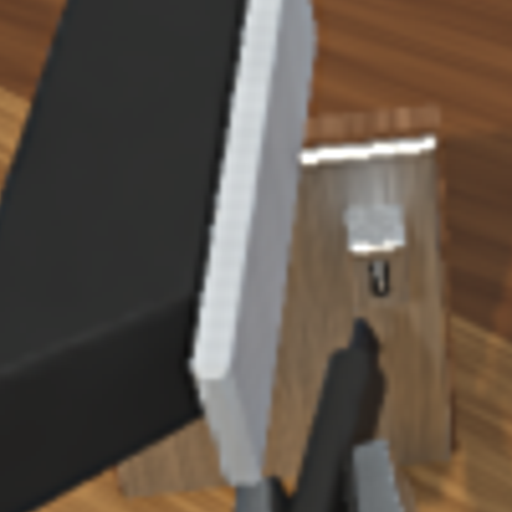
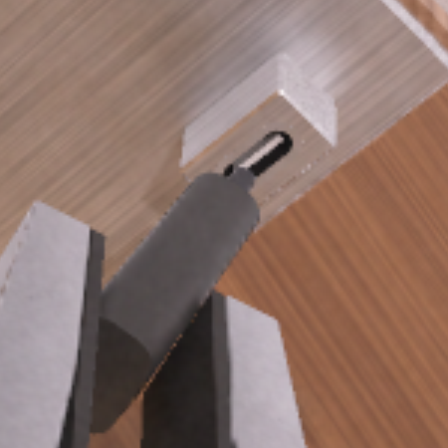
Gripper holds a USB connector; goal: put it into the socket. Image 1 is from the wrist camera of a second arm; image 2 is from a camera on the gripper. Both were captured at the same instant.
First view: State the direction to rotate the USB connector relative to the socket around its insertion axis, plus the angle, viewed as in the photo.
clockwise, 16°
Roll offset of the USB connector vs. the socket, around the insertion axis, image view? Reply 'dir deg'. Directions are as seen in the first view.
ccw 16
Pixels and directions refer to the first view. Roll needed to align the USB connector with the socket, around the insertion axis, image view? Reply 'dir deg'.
cw 16
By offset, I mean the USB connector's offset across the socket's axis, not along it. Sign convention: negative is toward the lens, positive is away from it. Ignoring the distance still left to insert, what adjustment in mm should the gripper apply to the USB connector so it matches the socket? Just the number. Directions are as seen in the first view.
-1
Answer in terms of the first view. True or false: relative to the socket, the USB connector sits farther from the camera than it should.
True
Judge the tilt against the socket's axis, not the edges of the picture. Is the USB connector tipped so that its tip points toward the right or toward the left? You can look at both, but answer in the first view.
Its tip points toward the right.
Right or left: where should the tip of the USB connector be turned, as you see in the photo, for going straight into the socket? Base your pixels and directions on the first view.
left
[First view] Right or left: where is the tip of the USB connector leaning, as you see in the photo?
right
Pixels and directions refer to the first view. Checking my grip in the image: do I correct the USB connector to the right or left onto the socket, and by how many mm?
Right, 3 mm
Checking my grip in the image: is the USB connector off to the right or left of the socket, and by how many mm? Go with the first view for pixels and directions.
Left, 3 mm
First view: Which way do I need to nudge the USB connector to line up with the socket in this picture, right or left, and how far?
Right, 3 mm
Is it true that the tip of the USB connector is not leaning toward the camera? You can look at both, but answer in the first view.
No
